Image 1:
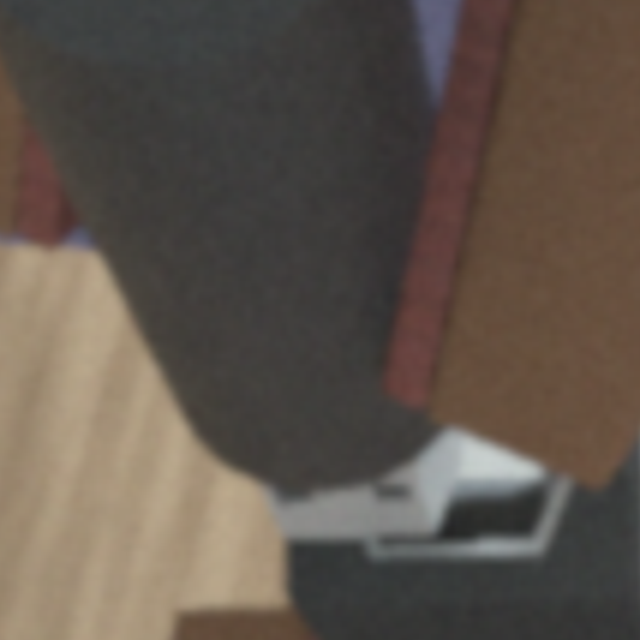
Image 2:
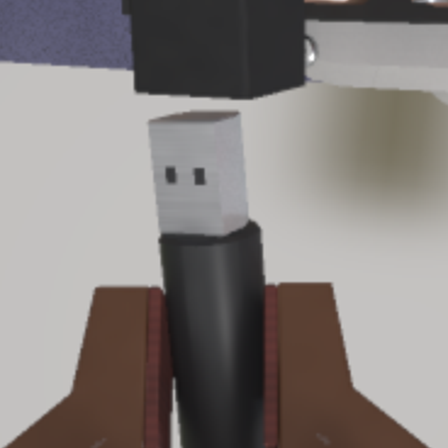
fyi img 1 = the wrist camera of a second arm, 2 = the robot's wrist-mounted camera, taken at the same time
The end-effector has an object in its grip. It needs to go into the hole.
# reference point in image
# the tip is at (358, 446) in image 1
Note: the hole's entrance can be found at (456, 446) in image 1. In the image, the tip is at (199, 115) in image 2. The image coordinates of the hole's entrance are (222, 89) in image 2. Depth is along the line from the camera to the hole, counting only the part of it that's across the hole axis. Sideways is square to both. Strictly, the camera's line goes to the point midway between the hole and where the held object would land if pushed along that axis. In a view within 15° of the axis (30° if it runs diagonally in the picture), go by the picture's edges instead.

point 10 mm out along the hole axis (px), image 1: (421, 358)
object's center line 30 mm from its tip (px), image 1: (245, 110)
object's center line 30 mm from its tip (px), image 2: (224, 385)
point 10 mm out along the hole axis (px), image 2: (225, 186)
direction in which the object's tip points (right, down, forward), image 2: [-0.06, -0.94, -0.33]
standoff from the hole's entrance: 0.0029 m
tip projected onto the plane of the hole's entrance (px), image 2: (197, 86)
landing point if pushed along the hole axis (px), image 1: (370, 469)
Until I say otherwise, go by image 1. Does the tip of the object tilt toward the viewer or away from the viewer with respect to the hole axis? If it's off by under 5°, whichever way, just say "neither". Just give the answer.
neither
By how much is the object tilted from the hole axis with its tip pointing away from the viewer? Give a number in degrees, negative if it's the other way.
1.4
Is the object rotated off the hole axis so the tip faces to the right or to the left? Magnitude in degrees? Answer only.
left, 2.7°
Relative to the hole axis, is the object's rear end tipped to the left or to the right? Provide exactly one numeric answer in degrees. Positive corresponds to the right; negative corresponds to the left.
2.7
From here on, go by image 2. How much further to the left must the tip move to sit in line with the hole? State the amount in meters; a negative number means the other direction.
-0.0024
